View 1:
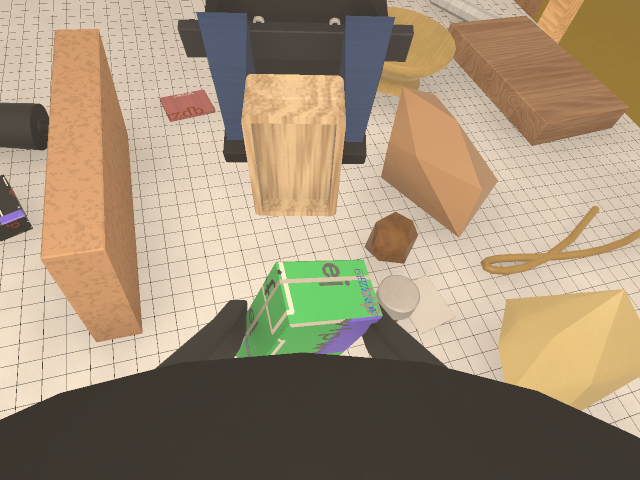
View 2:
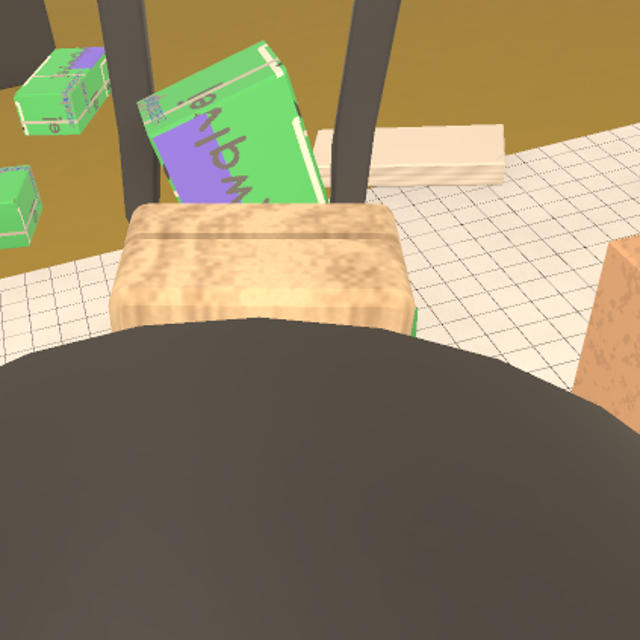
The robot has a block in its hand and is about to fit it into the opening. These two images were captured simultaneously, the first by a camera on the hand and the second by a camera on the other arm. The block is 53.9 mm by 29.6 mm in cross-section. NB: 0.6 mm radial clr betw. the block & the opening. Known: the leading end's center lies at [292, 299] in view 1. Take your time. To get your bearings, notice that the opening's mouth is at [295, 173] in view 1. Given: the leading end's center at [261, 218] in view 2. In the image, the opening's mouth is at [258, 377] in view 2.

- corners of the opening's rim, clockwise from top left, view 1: [250, 123], [336, 124], [329, 212], [262, 211]
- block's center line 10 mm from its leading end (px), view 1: [298, 326]
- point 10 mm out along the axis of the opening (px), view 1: [294, 193]
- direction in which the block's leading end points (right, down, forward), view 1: [-0.25, -0.83, 0.49]
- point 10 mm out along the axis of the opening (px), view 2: [258, 342]
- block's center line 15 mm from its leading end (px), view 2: [246, 188]
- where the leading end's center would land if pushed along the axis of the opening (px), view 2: [258, 377]
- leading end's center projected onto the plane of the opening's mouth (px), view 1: [295, 173]

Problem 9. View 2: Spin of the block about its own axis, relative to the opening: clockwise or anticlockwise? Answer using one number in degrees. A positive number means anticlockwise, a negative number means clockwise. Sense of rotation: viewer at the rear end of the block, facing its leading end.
-20

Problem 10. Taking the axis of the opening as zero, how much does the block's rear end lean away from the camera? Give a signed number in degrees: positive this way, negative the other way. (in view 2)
0

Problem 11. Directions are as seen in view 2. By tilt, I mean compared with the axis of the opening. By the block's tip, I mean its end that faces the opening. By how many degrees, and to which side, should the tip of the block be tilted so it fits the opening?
14° to the left

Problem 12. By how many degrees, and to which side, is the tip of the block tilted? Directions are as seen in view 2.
14° to the right

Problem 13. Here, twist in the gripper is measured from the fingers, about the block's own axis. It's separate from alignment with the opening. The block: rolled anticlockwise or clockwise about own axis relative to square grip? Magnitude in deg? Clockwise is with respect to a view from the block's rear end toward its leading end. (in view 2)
clockwise, 20°

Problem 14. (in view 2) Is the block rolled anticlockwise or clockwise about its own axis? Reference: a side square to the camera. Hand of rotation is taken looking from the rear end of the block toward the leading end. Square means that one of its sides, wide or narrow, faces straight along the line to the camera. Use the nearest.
anticlockwise

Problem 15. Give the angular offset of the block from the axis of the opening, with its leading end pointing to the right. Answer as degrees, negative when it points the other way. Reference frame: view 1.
-14

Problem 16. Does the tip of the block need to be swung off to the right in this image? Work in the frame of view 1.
Yes.
